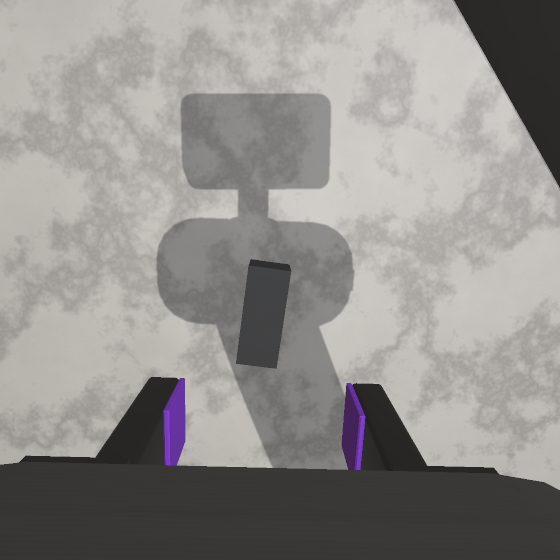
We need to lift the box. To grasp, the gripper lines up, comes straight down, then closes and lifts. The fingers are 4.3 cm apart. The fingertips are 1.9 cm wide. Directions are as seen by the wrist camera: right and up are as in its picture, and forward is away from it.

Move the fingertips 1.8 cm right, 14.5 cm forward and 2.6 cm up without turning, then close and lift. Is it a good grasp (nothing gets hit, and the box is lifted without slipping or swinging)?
No

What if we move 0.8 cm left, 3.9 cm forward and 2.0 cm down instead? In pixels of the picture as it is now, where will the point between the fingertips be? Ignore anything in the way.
[248, 430]
